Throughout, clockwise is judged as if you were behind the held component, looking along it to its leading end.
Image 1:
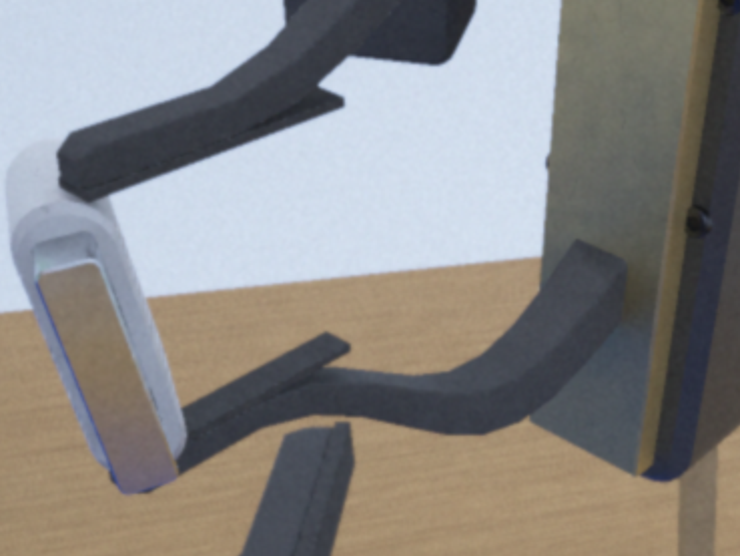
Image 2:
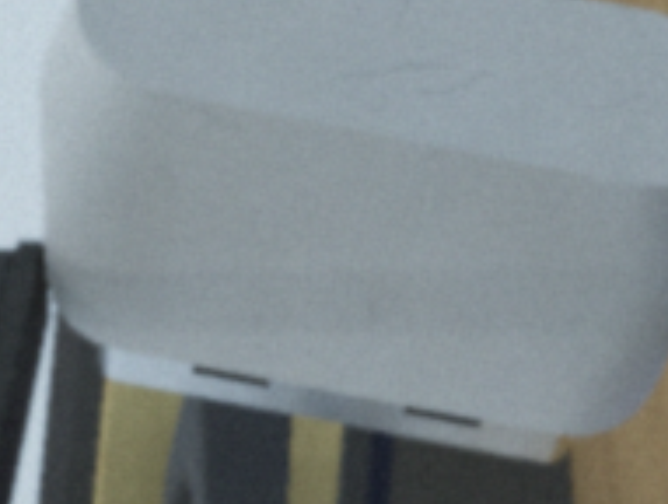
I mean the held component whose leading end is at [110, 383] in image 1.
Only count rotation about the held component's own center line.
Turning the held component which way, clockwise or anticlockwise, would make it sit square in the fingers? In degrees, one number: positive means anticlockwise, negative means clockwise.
10.3
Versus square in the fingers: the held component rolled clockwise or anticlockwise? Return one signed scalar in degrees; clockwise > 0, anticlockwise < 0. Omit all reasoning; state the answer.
10.3
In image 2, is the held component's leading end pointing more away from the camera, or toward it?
away
